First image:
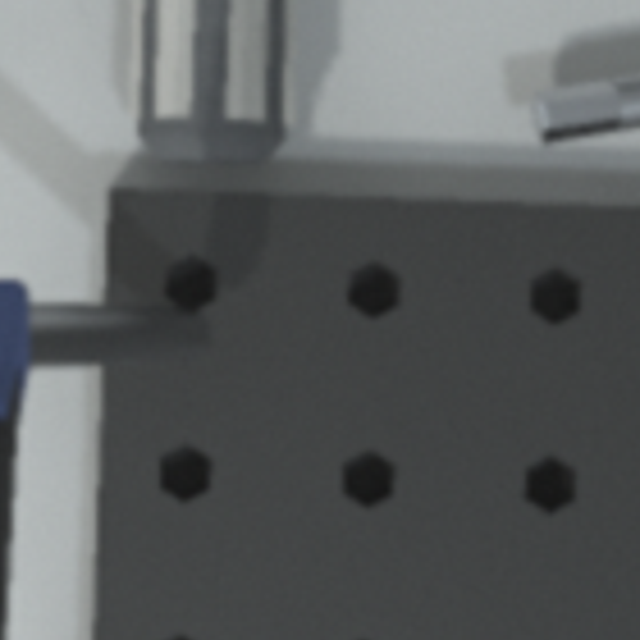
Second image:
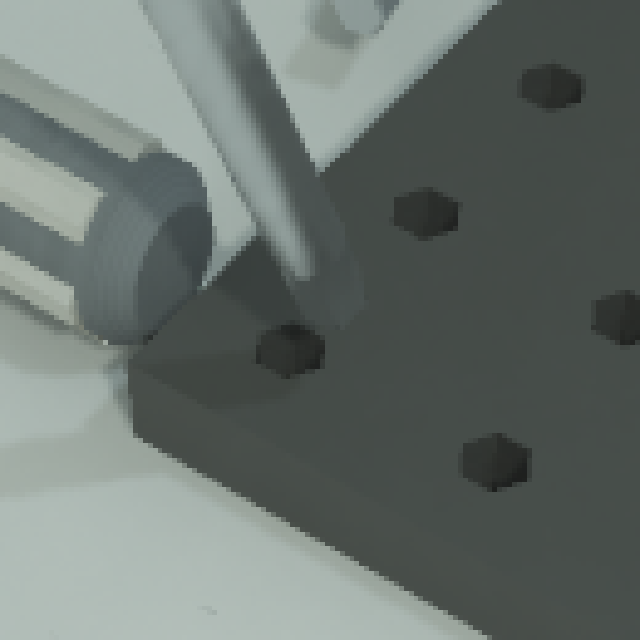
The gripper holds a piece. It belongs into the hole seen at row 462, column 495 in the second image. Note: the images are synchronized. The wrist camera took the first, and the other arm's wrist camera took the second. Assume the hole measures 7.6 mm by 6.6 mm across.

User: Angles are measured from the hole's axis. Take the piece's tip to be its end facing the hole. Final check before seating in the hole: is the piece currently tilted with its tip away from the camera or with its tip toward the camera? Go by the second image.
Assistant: It is tilted with its tip 19° away from the camera.

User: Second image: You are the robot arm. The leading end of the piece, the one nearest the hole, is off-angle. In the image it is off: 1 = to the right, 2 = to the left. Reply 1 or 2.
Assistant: 1

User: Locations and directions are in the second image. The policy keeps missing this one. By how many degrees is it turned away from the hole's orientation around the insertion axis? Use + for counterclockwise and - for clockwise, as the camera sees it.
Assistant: 12°

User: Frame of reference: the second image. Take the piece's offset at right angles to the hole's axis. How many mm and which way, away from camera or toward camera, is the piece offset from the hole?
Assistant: 8.9 mm away from the camera.

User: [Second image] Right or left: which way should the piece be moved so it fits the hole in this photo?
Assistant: right

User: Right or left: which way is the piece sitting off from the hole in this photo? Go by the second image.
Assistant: left
